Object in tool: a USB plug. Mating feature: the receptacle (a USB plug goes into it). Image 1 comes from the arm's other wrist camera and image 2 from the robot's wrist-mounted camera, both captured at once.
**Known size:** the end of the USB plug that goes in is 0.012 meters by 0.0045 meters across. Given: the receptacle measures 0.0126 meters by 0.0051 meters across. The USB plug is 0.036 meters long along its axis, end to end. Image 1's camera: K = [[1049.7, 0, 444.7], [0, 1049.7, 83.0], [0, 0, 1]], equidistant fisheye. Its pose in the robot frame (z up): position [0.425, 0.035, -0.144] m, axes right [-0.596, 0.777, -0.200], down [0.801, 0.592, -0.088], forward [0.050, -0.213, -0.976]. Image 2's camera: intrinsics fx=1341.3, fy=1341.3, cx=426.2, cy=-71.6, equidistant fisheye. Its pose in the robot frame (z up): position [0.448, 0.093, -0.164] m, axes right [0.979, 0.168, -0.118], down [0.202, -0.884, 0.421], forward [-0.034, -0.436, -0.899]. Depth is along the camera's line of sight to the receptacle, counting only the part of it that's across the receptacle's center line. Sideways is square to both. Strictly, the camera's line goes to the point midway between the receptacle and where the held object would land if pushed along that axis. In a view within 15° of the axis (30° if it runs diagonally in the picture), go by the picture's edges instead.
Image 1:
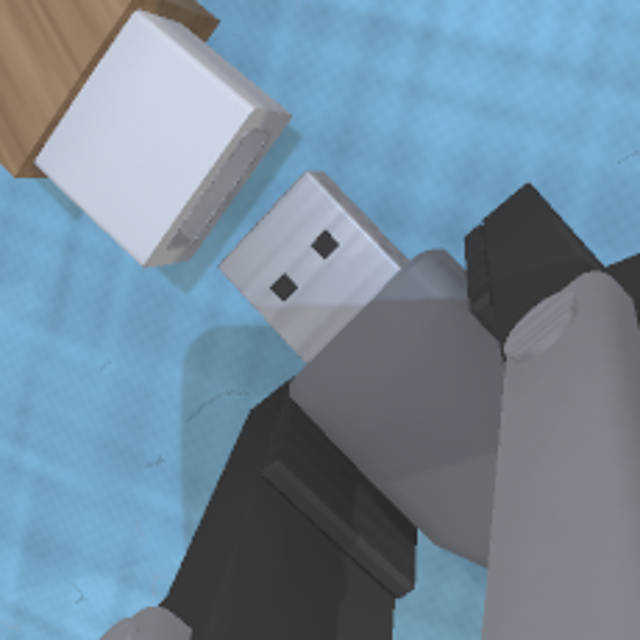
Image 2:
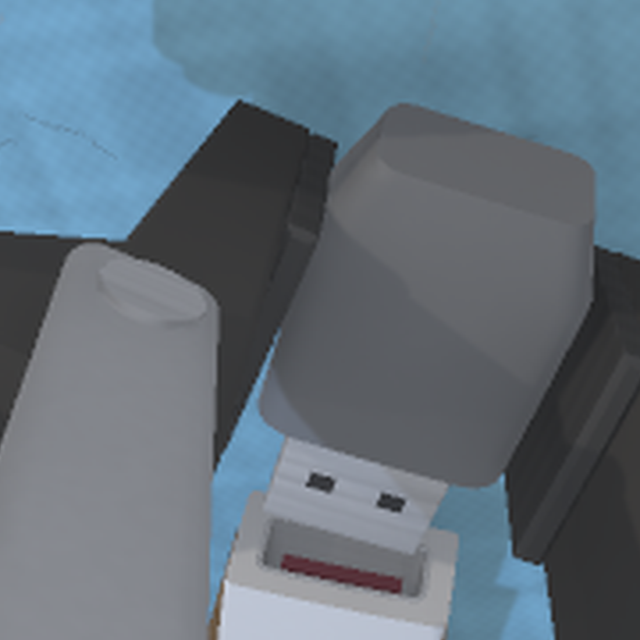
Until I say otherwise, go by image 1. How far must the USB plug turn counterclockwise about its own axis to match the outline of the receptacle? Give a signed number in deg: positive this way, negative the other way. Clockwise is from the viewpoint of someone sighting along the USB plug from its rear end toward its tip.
0

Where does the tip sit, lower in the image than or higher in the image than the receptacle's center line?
higher

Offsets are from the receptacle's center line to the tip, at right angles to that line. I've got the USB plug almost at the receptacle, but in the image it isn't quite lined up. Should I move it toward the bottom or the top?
bottom

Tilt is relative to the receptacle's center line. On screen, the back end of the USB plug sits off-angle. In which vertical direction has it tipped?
Down

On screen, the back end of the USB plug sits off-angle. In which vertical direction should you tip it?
Up

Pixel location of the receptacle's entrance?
[219, 189]

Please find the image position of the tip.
[269, 217]

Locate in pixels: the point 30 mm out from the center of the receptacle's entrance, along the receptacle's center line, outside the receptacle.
[484, 408]

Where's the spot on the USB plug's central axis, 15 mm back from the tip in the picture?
[387, 342]

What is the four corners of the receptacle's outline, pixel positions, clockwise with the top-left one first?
[248, 131], [270, 134], [192, 242], [168, 245]

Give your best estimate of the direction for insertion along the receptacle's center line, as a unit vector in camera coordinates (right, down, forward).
[-0.78, -0.59, 0.21]

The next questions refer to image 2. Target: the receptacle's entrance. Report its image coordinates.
[345, 558]

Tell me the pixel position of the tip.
[342, 513]

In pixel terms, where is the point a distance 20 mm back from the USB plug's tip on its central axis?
[415, 343]

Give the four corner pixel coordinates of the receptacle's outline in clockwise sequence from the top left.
[273, 517], [427, 549], [419, 599], [260, 565]

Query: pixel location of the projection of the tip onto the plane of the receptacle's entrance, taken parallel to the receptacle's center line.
[334, 552]

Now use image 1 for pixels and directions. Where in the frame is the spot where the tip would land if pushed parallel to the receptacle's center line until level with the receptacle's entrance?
[226, 181]

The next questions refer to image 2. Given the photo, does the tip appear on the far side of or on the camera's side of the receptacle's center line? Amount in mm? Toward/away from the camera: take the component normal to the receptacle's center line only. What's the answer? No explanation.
0 mm

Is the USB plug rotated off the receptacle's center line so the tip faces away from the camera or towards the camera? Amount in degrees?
1 degree away
